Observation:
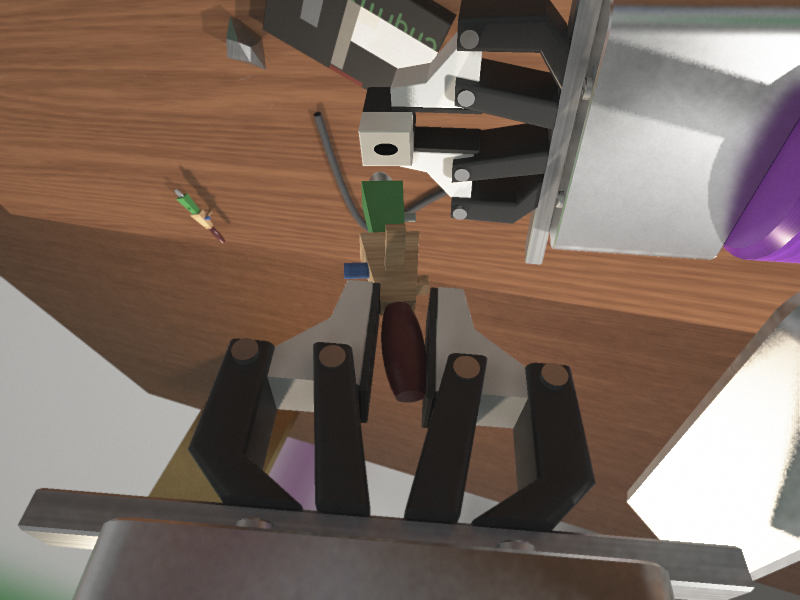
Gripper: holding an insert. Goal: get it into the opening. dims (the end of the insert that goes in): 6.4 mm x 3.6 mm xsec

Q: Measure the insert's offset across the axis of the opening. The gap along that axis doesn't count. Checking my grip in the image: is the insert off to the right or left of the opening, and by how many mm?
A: Left, 0.7 mm
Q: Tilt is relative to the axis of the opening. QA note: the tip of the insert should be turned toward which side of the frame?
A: Right
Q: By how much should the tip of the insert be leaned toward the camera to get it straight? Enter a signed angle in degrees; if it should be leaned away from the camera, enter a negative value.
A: 5°
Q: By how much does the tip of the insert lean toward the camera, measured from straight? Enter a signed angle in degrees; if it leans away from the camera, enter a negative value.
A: -5°
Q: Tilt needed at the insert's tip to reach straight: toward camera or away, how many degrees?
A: Toward, 5°
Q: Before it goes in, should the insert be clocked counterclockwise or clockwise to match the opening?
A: counterclockwise
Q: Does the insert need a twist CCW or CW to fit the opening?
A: It needs a 5° twist CCW.
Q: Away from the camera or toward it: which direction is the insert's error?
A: Away from the camera.
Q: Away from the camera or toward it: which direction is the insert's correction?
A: Toward the camera.
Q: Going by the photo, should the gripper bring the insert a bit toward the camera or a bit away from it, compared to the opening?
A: A bit toward the camera, 3.7 mm.
